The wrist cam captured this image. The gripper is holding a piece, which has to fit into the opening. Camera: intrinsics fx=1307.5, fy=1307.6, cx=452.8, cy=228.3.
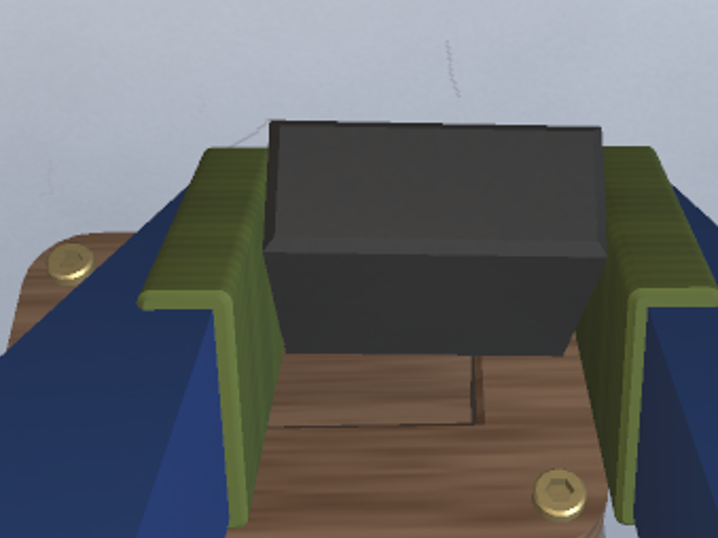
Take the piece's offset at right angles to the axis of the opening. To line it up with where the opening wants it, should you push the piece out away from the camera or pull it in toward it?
Push out

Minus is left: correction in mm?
-8.4 mm

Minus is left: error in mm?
8.4 mm

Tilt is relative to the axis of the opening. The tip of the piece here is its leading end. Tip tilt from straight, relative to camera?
19° away from the camera.

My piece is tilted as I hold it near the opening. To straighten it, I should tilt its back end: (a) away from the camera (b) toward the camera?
a
